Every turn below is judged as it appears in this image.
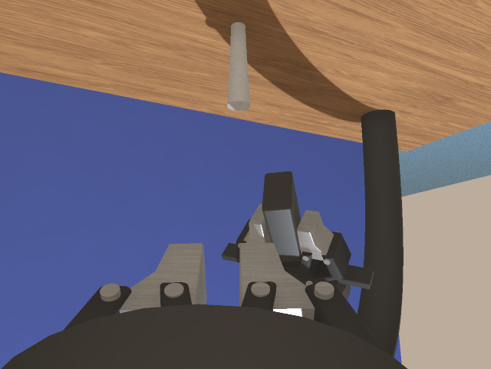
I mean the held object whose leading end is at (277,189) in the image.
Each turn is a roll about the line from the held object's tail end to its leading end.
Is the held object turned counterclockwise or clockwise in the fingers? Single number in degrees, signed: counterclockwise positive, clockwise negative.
18

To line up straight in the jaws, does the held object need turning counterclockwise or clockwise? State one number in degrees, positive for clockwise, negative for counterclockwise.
18
